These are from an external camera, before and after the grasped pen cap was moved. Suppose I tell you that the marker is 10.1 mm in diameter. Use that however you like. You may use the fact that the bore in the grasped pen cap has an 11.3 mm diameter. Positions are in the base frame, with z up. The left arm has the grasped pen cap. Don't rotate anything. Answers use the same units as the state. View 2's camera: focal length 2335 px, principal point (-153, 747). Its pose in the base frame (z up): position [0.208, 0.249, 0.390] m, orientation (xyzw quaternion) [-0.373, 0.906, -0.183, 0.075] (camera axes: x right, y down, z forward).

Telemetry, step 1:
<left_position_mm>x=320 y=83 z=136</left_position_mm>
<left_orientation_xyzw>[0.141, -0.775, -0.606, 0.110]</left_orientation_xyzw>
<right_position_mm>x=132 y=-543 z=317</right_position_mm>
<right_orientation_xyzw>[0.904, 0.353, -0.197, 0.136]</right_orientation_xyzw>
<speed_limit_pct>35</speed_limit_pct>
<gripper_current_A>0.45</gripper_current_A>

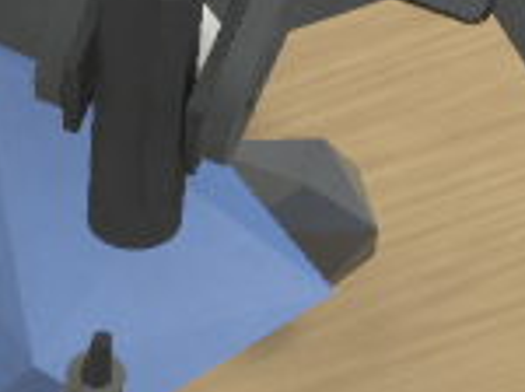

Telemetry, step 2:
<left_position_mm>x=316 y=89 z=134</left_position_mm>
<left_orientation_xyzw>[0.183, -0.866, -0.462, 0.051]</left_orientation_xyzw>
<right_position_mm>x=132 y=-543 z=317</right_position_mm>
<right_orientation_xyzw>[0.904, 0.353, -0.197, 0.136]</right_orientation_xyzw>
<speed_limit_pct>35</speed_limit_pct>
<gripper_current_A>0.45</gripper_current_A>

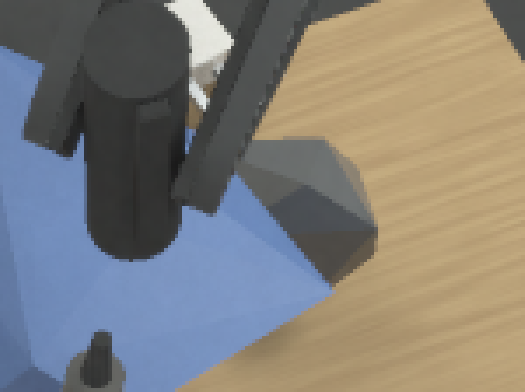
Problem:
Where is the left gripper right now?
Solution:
x=316 y=89 z=134
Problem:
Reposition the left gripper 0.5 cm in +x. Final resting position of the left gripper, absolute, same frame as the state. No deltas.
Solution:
x=321 y=89 z=134
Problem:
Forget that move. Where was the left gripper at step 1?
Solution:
x=320 y=83 z=136
